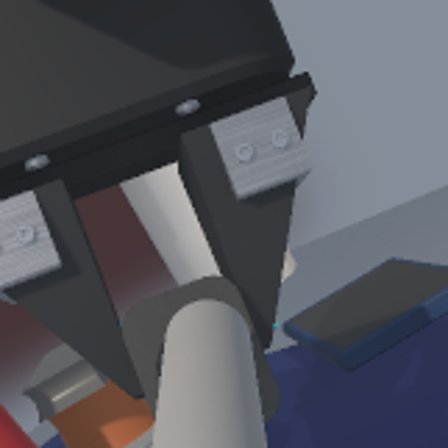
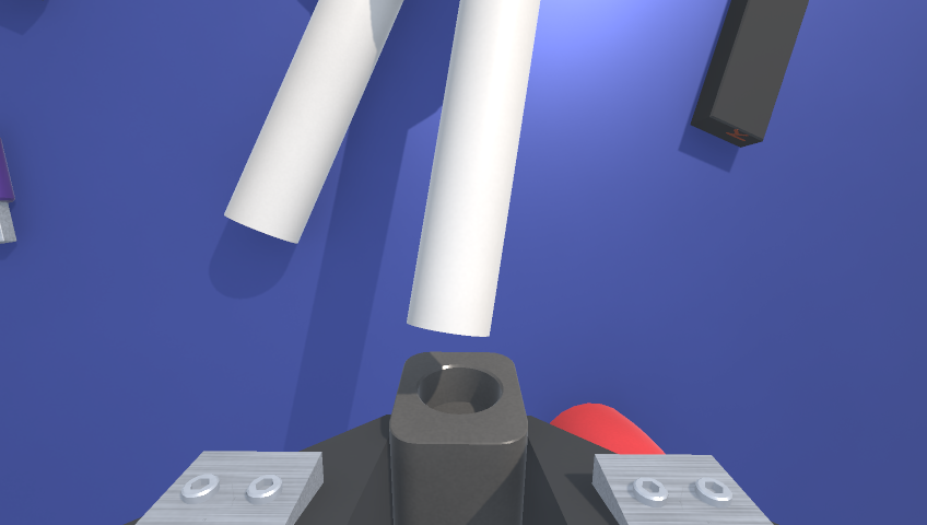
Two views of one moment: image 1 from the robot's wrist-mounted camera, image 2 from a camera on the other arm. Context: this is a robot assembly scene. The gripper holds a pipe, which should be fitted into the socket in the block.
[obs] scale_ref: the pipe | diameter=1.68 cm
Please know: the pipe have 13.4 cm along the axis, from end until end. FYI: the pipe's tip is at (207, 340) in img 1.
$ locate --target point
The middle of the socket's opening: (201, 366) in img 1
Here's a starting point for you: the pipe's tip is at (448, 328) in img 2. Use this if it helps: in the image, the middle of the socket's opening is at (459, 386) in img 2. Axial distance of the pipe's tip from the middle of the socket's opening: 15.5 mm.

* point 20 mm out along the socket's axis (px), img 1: (202, 359)
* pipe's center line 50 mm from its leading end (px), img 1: (209, 434)
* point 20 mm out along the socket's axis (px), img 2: (460, 301)
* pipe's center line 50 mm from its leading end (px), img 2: (485, 90)
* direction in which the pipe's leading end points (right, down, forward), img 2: [-0.16, 0.99, -0.07]
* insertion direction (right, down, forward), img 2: [-0.01, 0.96, 0.28]
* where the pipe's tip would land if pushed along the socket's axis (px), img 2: (447, 395)
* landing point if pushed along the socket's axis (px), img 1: (206, 347)
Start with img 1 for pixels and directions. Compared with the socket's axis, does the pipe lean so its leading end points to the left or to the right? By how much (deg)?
right, 1 degree
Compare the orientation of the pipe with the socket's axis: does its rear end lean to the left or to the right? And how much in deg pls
left, 1 degree
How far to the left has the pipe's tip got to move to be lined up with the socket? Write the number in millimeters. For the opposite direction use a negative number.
1
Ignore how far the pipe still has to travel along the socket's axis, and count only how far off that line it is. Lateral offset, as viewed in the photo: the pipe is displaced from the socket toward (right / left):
Right
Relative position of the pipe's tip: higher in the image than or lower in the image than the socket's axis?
higher
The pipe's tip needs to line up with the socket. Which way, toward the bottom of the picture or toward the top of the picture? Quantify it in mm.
down, 4 mm
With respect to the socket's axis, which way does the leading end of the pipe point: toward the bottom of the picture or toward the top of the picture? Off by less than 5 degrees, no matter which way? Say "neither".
up
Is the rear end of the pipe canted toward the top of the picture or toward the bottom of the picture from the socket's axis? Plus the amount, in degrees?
down, 22 degrees
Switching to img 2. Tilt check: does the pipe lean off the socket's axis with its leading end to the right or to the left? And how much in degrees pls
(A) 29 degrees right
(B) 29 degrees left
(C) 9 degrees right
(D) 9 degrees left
D
